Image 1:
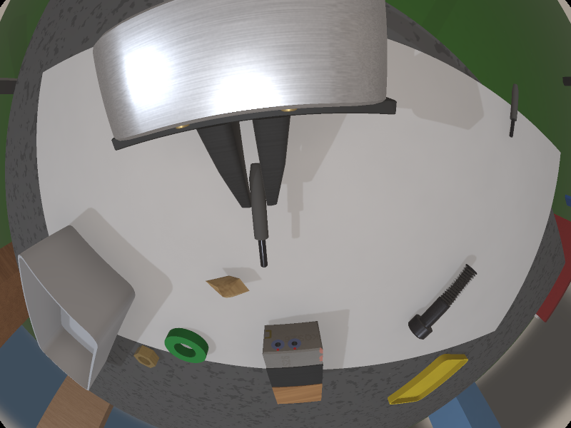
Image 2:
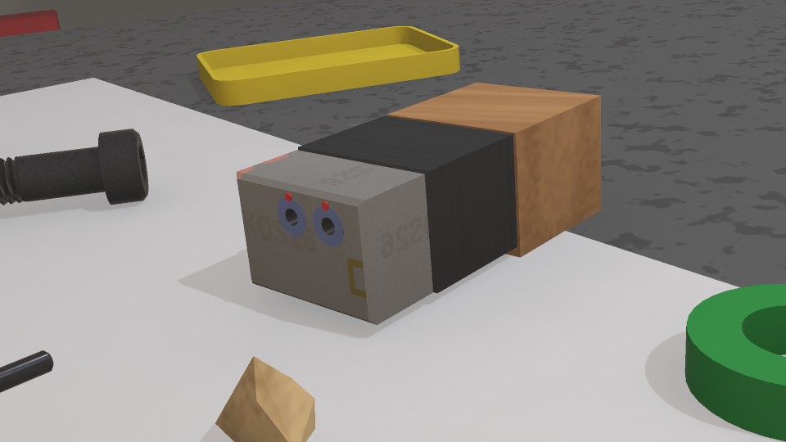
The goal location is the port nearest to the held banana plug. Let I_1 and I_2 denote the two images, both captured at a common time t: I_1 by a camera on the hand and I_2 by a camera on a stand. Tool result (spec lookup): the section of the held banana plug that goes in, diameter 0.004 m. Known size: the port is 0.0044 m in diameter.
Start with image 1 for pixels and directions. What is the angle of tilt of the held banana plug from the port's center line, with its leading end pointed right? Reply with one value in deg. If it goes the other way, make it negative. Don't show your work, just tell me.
-3
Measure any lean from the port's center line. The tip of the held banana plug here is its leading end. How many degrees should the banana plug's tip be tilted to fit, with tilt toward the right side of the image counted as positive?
3°
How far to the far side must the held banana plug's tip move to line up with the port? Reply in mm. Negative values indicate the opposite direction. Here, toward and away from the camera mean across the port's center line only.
-1.4
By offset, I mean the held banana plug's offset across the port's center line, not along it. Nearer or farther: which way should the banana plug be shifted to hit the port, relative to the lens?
Nearer
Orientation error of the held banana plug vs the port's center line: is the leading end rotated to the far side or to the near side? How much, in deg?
far side, 1°
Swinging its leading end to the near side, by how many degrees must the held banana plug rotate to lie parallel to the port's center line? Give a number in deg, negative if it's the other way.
1
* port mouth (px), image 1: (277,344)
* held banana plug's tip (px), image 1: (264,266)
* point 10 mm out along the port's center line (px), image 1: (276,336)
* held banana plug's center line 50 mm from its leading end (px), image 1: (256,176)
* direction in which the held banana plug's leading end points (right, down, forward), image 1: [0.04, 0.94, 0.33]
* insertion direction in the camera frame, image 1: [0.09, 0.94, 0.32]
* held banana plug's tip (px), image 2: (49,359)
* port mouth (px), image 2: (328,226)
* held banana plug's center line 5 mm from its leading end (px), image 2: (22,370)
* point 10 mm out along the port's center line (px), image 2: (295,241)
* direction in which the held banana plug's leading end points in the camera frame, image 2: [0.70, -0.29, 0.66]
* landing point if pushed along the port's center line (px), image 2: (328,232)
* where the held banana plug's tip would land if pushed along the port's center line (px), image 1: (278,343)
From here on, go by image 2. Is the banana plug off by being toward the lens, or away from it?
Away from the lens, 0.7 mm.
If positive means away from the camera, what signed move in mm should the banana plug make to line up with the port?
-0.7 mm
